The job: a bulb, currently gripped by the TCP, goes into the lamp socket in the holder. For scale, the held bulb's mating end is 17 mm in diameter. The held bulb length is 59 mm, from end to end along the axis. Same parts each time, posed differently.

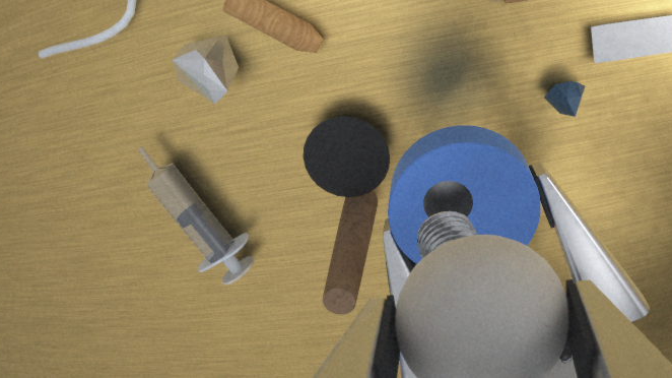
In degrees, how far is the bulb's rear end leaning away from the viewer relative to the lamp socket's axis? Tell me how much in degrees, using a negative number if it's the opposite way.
0
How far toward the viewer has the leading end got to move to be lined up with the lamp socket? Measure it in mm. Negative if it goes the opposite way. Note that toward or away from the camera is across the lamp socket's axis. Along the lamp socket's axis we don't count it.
-13
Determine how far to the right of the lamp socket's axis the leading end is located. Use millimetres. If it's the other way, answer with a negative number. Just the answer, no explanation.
-2
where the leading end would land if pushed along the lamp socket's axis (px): [440, 171]

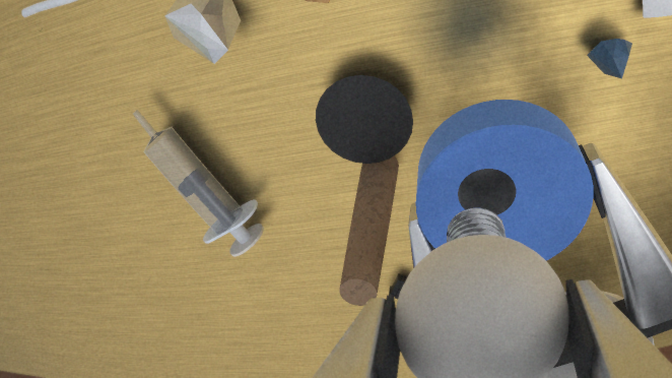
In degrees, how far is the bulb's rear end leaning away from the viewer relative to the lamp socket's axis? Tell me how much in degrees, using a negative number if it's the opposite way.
-7
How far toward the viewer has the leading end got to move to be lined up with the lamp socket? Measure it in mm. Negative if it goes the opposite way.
0
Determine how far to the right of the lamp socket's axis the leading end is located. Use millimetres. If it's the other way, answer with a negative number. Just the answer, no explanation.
-5
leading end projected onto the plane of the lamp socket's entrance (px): [472, 195]

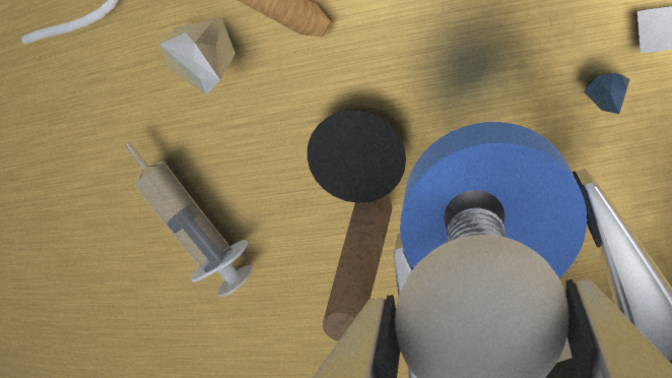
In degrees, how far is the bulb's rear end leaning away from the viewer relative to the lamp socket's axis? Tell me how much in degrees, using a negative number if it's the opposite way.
0
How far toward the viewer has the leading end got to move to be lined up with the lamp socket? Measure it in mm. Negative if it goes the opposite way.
0
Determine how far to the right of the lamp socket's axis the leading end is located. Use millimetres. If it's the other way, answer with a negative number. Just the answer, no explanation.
0
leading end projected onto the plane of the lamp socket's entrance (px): [474, 217]

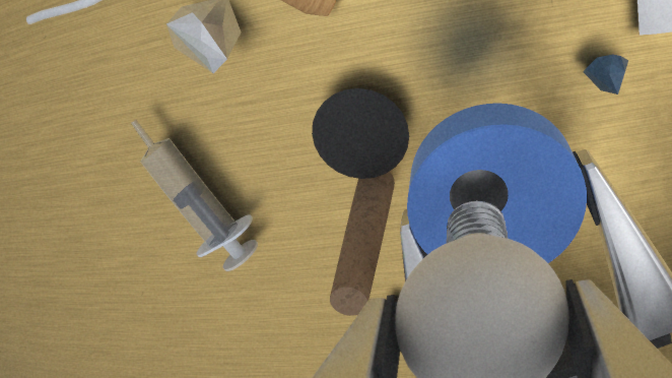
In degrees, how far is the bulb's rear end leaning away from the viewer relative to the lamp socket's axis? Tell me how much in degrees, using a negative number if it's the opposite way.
1
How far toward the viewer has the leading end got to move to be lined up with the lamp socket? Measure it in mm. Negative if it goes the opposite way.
-1
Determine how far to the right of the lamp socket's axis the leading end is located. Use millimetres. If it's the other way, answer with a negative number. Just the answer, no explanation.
-2
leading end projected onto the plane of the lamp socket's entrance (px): [473, 194]

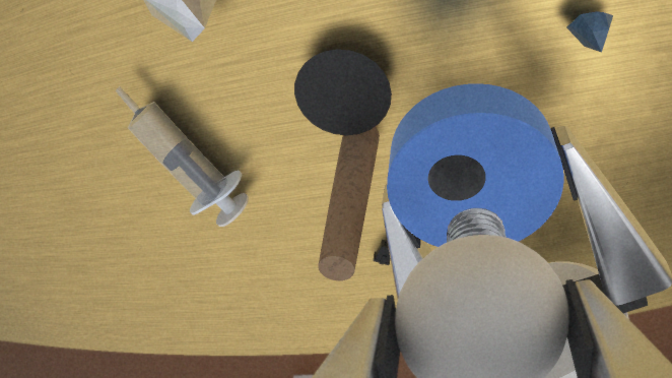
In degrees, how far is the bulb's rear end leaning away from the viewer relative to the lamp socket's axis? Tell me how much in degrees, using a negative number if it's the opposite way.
-13
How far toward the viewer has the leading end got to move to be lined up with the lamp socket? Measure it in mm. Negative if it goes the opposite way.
2
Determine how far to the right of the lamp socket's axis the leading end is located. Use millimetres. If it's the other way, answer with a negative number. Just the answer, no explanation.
4
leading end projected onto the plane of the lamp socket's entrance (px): [471, 182]

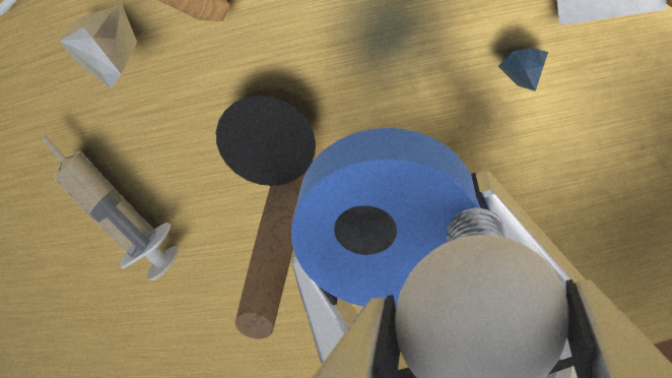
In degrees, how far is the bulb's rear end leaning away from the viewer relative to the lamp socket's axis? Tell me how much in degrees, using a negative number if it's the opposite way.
-8
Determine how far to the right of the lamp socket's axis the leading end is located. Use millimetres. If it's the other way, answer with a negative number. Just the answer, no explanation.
32
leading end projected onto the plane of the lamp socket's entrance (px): [473, 223]

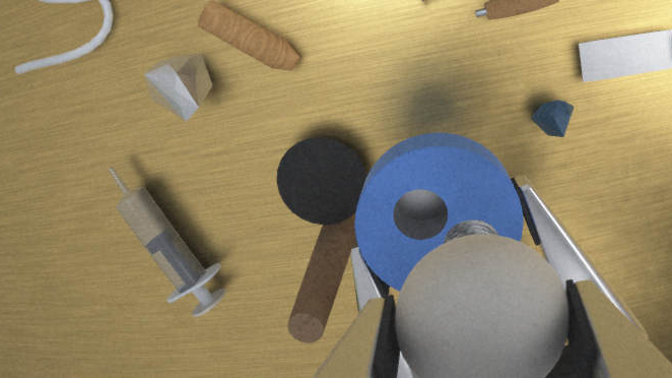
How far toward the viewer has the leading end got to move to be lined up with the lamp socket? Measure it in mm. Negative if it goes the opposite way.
-1
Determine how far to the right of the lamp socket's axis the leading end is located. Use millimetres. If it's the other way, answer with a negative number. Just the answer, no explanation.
15
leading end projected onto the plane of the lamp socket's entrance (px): [465, 209]
